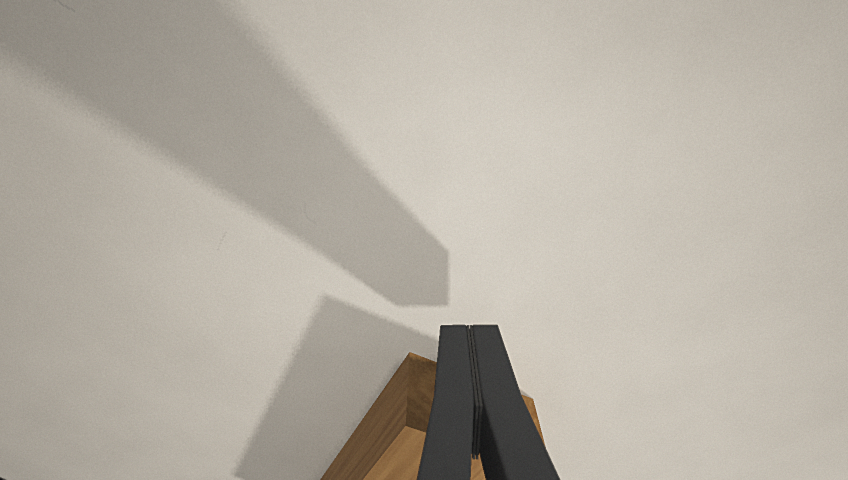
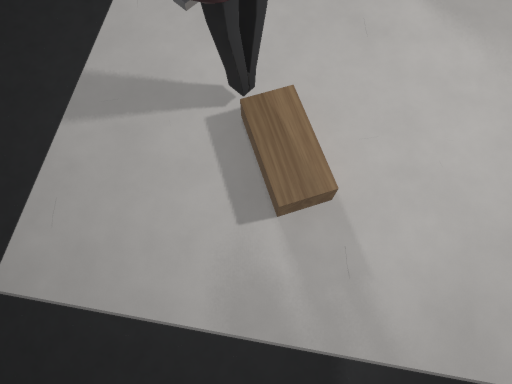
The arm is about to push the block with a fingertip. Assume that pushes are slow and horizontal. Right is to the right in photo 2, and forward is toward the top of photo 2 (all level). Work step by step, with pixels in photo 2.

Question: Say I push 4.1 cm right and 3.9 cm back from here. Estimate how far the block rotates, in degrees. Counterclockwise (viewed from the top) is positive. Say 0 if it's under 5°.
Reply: Center of mass: [285, 149]
Path: [241, 85] to [285, 120]
Looking along the push, its line passes 2.2 cm left of the center of mass.
Pushing on the left turns it clockwise.
Answer: -11
